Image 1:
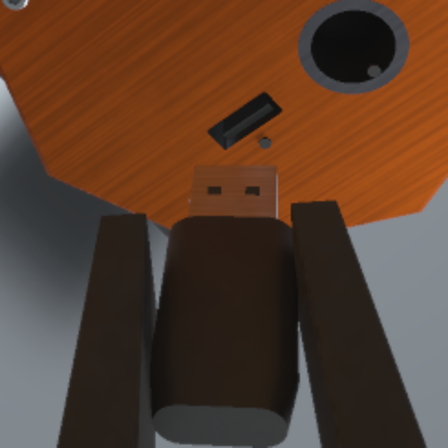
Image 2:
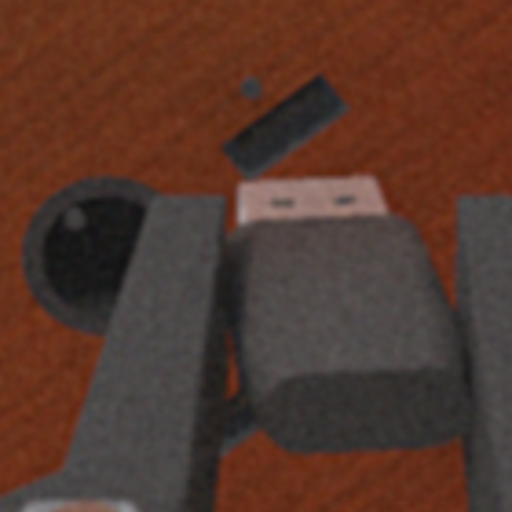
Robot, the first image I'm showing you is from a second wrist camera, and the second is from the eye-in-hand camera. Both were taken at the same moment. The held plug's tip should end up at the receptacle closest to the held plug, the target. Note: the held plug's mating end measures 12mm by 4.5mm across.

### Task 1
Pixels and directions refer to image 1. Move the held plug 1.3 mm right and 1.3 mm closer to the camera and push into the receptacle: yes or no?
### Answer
No. That move goes the wrong way. Swing the held plug's tail end 2° right, pivoting on its tip. Turn it 37° counterclockwise, as seen from its tail end. Move the held plug 1.3 mm right and 1.3 mm farther from the camera. Then push it straight in.
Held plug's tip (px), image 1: (236, 176)
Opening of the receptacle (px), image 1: (244, 121)
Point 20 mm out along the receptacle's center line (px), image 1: (245, 202)
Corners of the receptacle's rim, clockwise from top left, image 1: (205, 131), (264, 90), (284, 110), (225, 150)
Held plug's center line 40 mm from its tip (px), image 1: (220, 421)
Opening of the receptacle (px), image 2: (284, 128)
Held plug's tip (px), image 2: (307, 203)
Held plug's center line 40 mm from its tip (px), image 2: (365, 407)
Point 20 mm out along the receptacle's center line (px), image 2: (295, 206)
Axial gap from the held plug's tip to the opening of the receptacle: 15.9 mm
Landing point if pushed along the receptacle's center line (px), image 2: (297, 141)
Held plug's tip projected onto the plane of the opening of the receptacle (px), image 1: (236, 114)

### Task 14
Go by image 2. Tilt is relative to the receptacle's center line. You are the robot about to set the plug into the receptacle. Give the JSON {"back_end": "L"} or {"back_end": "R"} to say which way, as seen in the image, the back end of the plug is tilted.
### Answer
{"back_end": "R"}

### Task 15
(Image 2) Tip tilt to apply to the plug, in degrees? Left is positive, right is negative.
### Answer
-2°
